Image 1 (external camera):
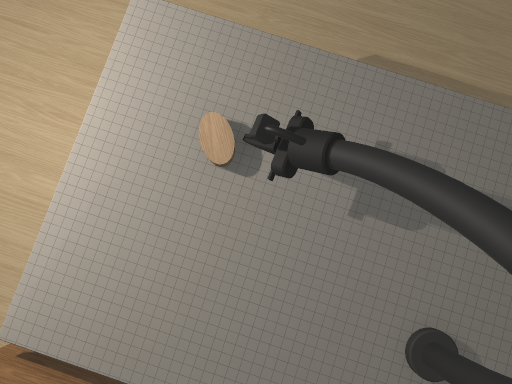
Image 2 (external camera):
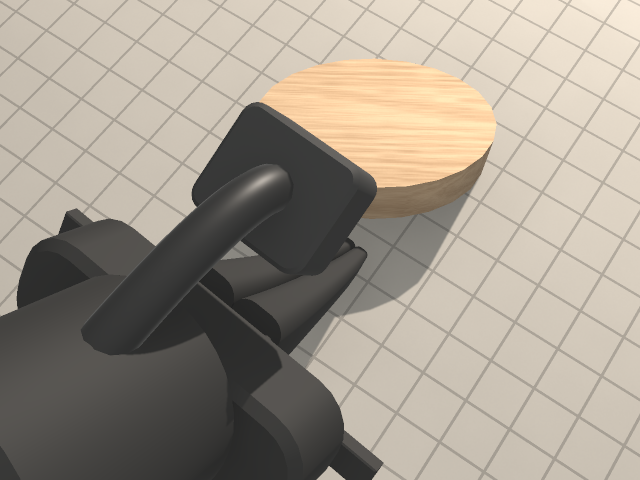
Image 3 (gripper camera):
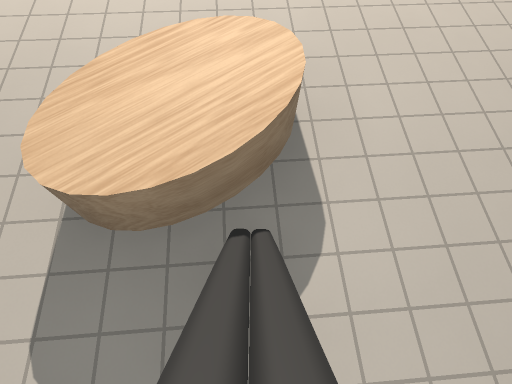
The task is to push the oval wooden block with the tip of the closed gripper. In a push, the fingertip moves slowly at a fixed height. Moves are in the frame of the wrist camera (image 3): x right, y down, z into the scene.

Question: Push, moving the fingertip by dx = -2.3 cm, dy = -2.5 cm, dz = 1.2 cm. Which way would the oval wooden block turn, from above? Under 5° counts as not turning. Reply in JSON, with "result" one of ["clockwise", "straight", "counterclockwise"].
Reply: {"result": "clockwise"}

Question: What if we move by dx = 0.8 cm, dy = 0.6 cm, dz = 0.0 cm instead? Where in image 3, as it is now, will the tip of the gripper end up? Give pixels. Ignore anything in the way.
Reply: (275, 261)

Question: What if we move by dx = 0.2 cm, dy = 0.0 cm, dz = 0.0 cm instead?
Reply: (256, 244)

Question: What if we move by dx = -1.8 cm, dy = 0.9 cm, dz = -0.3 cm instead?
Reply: (195, 274)

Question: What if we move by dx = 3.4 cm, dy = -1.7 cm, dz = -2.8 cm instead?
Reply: (386, 195)

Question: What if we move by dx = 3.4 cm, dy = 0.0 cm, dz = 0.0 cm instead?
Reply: (351, 244)
